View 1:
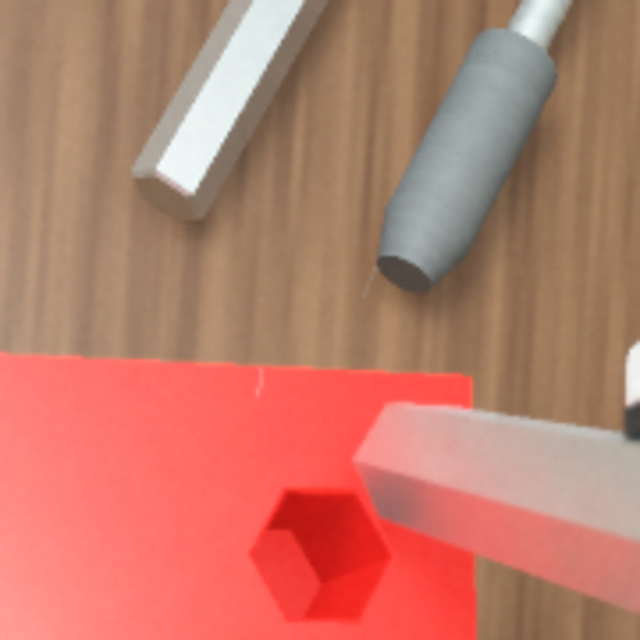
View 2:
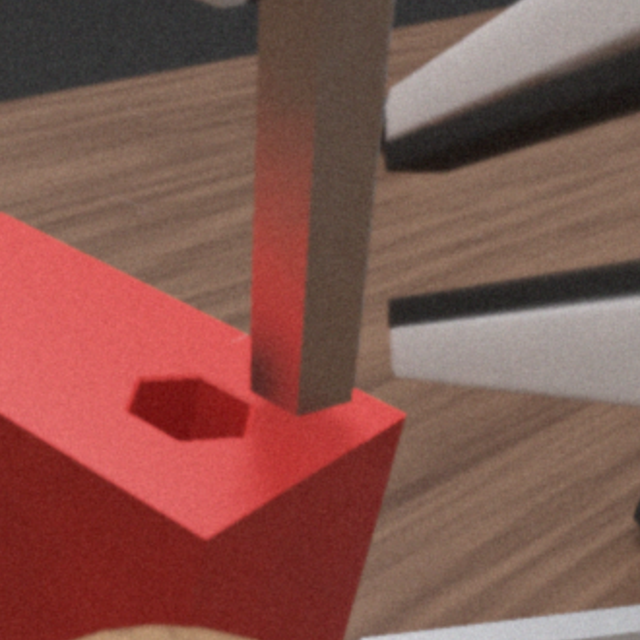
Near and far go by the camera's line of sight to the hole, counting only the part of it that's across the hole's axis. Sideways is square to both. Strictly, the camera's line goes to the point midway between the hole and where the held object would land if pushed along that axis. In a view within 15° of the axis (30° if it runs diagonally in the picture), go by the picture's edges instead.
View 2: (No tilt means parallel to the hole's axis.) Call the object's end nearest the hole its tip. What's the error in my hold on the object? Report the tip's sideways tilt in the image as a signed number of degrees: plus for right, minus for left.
7.2°

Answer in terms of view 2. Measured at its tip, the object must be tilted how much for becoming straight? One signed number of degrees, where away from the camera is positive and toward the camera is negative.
-14.7°

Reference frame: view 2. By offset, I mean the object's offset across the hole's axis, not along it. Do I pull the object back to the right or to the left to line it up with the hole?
left

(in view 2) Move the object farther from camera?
No
